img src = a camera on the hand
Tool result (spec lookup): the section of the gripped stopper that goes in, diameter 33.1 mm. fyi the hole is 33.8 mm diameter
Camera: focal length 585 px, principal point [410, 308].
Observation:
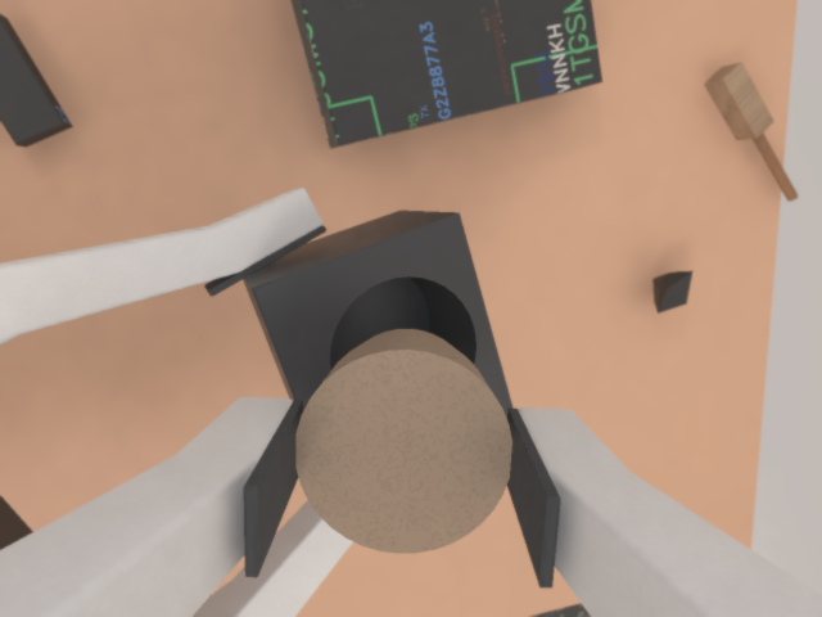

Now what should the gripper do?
Tilt the gripped stopper's tail end 20.0 deg to the right, pivoting on its leading end. Shift the gripped stopper 2.1 mm to the right and 7.1 mm toward the top of the picture. Then guide it straight in.
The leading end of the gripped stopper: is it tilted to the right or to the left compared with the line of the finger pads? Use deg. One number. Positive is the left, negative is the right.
0.0
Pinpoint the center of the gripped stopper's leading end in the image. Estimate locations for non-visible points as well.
[406, 394]
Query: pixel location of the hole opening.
[406, 353]
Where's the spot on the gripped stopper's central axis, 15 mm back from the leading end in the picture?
[405, 421]
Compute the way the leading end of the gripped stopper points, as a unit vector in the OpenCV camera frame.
[0.00, -0.19, 0.98]
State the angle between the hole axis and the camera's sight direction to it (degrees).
24.1
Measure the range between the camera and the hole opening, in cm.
12.8 cm
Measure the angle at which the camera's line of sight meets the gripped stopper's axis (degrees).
19.4
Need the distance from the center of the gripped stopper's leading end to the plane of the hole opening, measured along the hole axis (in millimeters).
5.8
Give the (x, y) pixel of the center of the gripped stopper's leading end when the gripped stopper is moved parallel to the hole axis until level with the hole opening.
[397, 386]
